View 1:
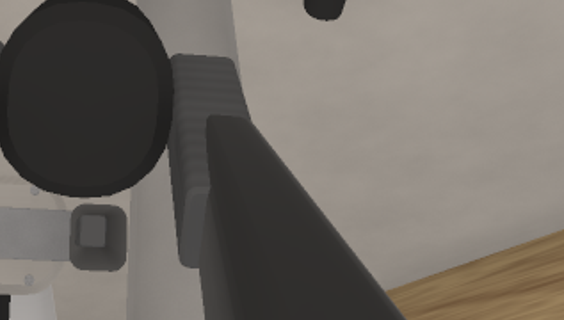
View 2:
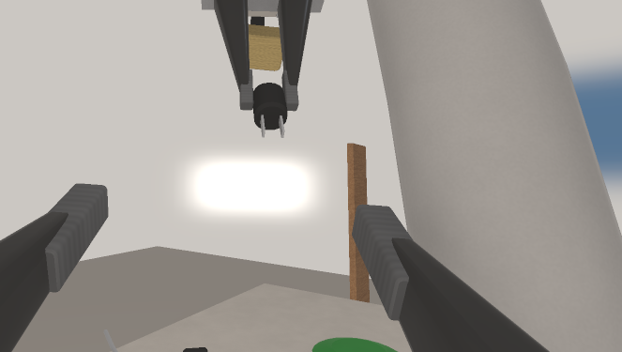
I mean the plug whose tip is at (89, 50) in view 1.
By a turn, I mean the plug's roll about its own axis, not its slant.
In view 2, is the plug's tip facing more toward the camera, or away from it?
toward
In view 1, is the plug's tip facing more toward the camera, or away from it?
away
